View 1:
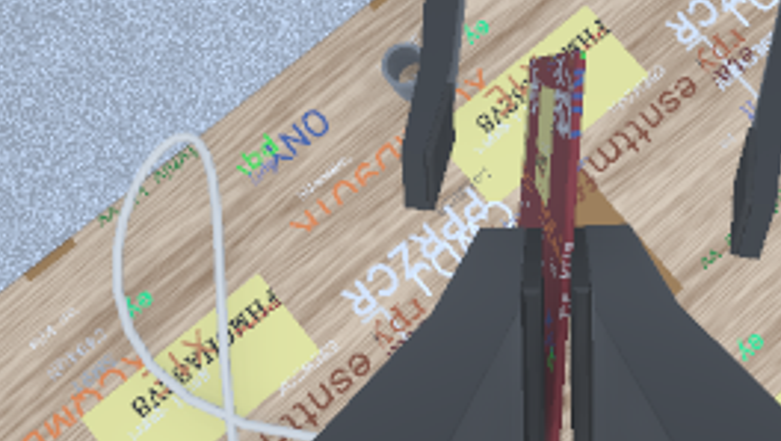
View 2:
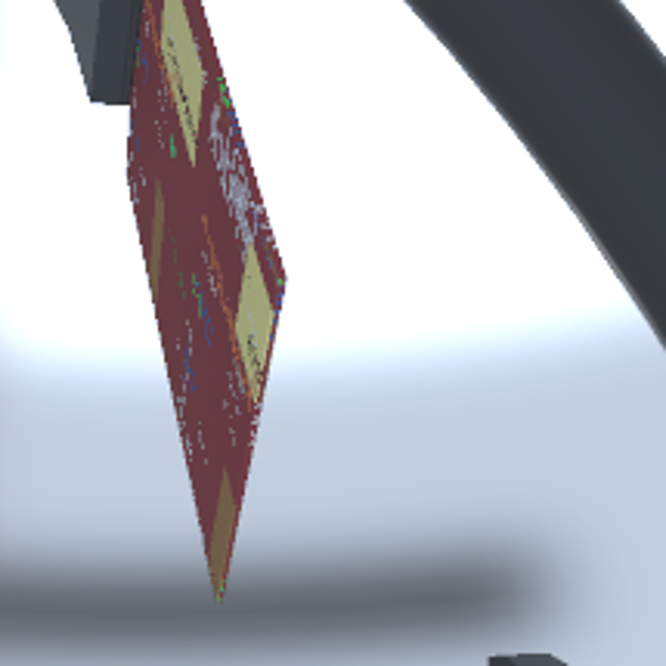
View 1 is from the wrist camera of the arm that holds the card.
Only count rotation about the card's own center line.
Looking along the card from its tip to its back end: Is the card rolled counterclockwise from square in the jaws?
yes
